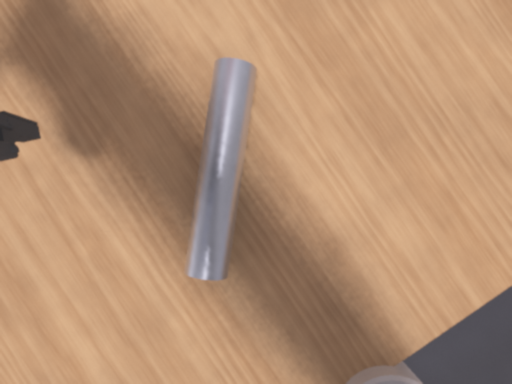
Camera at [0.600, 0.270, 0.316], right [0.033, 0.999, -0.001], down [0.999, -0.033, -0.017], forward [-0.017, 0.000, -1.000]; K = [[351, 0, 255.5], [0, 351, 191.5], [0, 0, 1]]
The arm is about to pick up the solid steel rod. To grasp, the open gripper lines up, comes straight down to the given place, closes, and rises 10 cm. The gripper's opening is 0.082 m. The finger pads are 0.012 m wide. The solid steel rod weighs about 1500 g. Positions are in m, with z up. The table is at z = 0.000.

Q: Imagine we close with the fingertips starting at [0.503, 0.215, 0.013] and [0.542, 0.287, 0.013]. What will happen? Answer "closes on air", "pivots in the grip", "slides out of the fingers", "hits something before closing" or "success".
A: pivots in the grip
